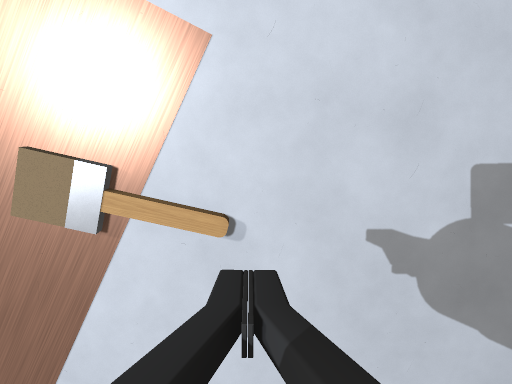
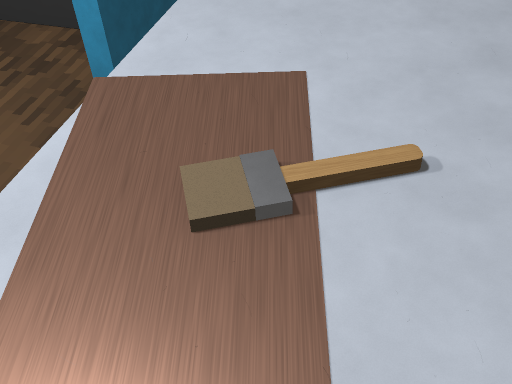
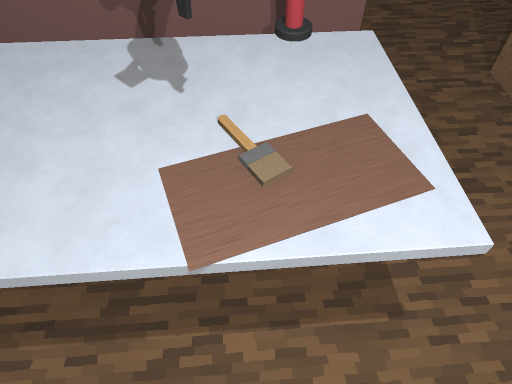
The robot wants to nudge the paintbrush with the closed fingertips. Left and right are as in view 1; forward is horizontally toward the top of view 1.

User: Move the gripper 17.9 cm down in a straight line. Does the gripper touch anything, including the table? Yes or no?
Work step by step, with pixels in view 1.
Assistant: Path of the gripper's tip: (248, 282) to (249, 189)
Height above the table: 20.0 cm to 2.1 cm
Nothing is in the way.
Answer: No
